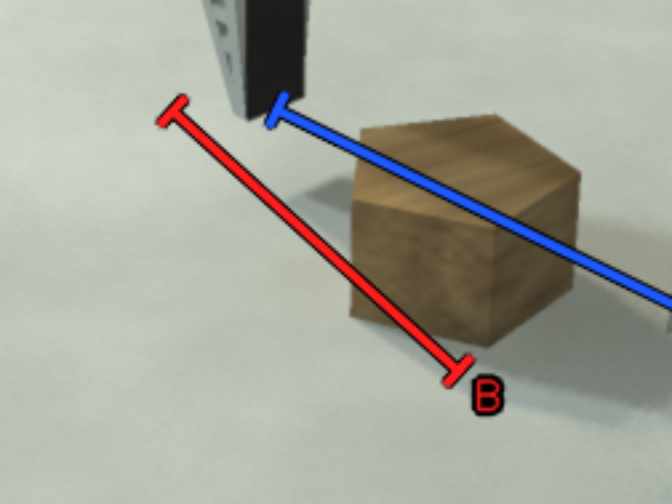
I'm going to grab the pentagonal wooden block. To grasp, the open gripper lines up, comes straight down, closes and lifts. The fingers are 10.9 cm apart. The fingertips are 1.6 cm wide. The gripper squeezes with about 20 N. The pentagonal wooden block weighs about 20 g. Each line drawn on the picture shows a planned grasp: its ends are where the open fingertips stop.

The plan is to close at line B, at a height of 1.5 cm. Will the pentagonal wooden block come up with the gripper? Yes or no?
No
